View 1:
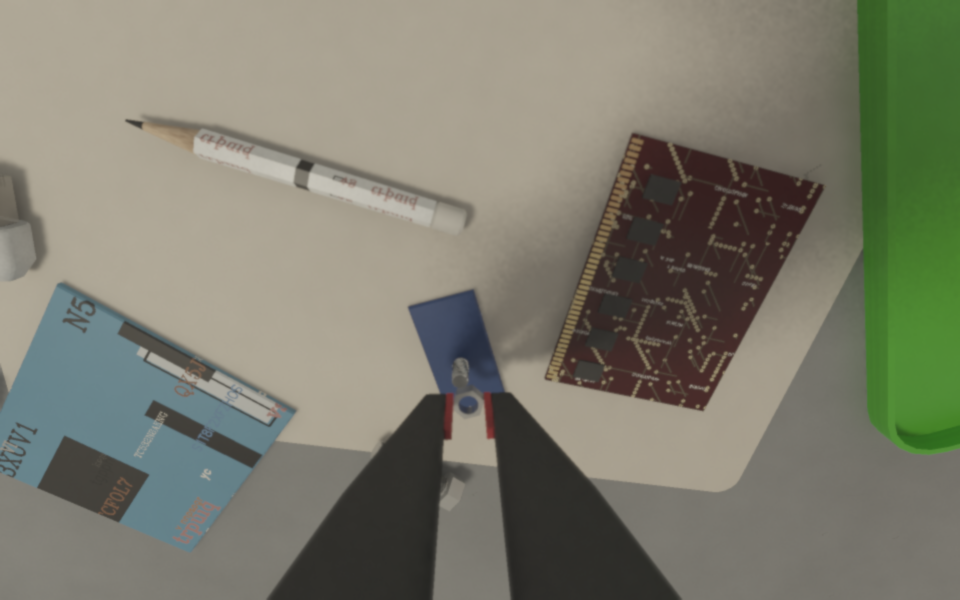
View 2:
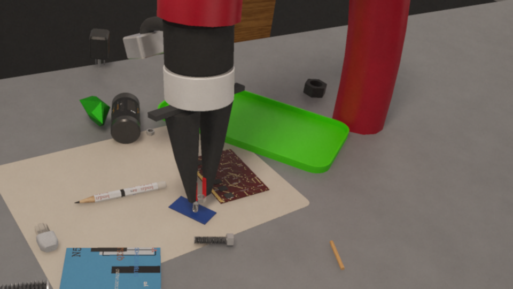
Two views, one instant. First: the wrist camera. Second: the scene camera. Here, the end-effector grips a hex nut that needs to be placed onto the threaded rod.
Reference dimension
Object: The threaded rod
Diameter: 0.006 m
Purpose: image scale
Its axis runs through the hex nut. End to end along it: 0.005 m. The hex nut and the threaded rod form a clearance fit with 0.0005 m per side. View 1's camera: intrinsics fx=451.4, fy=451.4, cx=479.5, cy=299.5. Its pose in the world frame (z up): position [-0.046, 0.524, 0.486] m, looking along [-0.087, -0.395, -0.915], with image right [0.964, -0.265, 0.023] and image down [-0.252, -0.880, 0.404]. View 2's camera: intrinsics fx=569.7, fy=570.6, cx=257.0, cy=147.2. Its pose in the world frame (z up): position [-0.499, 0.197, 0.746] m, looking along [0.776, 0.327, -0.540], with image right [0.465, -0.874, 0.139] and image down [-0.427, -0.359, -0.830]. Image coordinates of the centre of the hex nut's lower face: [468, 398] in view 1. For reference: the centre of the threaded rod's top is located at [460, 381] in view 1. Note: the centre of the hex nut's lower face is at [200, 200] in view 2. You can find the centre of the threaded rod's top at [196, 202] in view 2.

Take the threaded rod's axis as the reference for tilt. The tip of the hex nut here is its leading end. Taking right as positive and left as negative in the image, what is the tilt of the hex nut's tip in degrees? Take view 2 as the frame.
6°

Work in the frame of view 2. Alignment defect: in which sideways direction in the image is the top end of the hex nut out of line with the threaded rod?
Left

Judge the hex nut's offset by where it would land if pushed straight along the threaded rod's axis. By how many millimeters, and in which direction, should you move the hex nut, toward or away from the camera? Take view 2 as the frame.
0.9 mm away from the camera
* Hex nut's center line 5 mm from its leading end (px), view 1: [468, 405]
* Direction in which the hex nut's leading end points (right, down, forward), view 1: [-0.03, -0.27, 0.96]
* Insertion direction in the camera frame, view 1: [-0.02, -0.40, 0.91]
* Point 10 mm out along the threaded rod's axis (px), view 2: [196, 195]
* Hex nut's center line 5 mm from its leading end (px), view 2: [200, 196]
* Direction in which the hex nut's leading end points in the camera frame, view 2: [-0.04, 0.89, 0.45]
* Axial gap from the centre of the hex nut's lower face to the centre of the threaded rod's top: 4.1 mm
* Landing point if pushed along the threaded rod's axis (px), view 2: [200, 203]
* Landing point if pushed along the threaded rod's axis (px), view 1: [468, 391]
